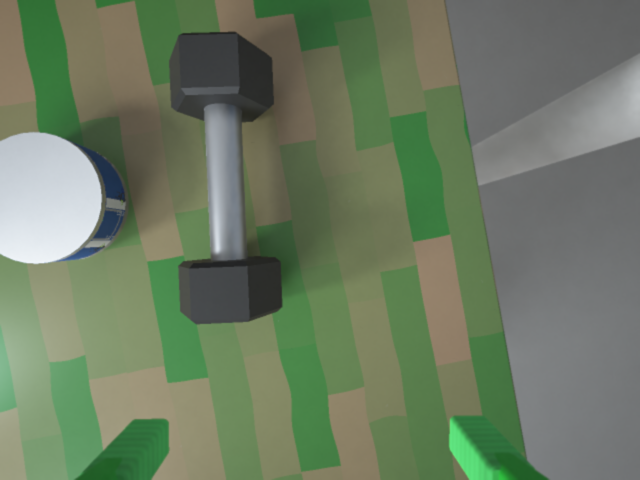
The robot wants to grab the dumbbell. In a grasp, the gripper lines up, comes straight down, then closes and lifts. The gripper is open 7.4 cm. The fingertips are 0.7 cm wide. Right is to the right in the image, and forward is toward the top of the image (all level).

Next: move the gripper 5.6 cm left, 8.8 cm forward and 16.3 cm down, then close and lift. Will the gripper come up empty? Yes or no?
No
